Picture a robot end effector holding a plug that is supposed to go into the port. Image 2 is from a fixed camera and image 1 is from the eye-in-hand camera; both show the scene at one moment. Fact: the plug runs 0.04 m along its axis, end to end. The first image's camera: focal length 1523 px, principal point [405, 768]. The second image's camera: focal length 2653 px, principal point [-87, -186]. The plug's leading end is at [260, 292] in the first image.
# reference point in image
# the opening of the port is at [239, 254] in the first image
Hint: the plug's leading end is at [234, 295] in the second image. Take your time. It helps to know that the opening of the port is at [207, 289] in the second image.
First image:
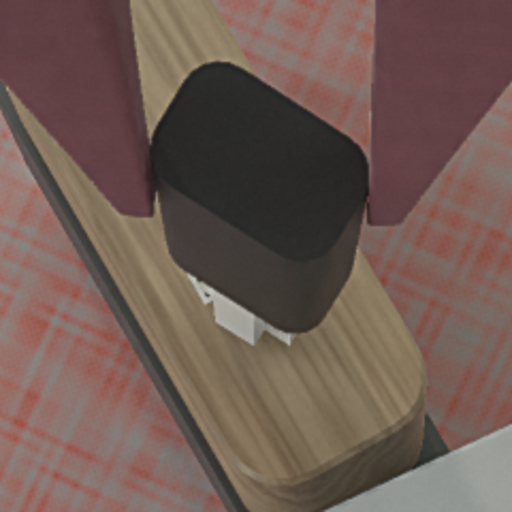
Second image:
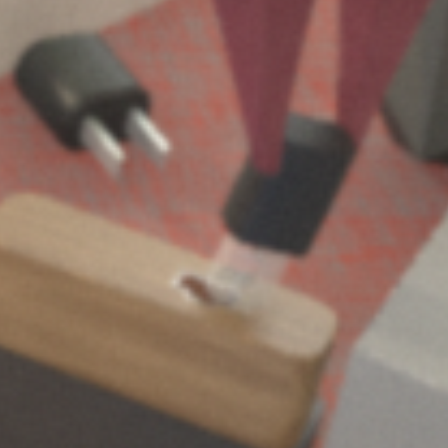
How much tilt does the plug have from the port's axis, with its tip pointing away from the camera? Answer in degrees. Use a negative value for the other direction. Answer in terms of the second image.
+1
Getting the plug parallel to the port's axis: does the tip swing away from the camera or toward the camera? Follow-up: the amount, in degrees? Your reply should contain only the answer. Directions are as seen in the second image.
toward, 1°
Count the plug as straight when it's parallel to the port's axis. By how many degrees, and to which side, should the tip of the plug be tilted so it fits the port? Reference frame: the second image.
8° to the right
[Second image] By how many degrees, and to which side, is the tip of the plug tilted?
8° to the left
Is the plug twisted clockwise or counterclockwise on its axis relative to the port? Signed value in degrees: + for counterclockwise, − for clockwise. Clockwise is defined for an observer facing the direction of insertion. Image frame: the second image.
+29
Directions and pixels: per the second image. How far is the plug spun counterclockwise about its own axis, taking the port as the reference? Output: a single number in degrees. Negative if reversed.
+29
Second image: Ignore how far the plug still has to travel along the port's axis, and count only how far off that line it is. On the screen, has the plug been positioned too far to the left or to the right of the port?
It has been positioned too far to the right.
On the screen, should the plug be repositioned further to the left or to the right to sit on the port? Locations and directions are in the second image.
It should be repositioned further to the left.
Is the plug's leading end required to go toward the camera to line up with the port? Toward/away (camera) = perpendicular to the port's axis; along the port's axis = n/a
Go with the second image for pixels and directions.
no
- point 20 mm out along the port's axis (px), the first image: [220, 168]
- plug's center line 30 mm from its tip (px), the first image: [260, 201]
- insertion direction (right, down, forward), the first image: [-0.01, 0.09, 1.00]
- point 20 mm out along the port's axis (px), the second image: [231, 202]
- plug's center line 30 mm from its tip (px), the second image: [293, 173]
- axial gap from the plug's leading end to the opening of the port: 1.1 mm
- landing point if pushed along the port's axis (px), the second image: [233, 299]
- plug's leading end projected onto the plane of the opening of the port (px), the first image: [261, 296]
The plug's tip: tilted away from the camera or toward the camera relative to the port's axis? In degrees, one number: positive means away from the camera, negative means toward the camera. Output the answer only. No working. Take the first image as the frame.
+8
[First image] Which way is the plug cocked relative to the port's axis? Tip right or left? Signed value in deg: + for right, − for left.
-3
